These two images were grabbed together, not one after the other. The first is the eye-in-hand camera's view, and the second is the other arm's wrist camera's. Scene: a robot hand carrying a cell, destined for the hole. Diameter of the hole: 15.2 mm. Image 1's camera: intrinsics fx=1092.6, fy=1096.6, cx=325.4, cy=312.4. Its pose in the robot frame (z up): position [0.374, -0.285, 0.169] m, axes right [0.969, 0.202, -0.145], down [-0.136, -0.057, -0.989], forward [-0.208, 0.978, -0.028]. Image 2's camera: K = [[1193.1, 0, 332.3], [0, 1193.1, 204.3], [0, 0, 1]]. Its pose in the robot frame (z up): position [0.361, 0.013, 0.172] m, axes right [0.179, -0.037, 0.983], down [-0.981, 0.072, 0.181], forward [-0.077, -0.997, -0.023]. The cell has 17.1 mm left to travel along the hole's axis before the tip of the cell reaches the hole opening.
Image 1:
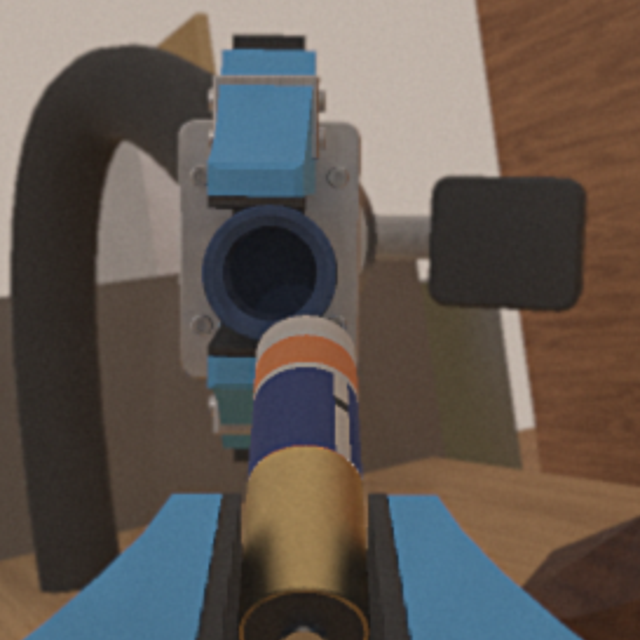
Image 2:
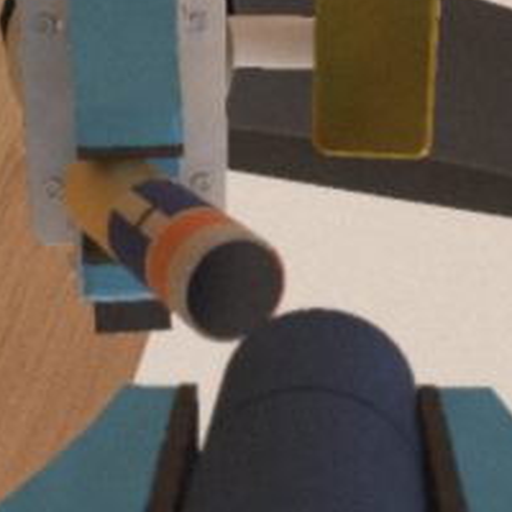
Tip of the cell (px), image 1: (306, 355)
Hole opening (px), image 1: (269, 273)
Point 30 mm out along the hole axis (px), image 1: (261, 280)
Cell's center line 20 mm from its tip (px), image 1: (305, 447)
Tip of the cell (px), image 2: (235, 289)
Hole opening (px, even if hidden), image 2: (318, 398)
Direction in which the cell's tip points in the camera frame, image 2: [0.48, 0.26, -0.84]
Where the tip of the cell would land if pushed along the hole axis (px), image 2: (217, 345)
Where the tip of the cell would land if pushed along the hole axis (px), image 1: (306, 344)
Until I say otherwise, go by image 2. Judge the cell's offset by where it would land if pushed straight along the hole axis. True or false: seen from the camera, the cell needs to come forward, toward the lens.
False
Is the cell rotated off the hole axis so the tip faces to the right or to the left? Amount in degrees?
30° right
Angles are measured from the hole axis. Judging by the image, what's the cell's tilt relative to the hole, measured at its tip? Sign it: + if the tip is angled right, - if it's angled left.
30°
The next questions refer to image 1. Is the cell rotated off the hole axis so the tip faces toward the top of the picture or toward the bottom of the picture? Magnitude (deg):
31° up
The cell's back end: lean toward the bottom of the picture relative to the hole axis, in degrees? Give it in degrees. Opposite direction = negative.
31
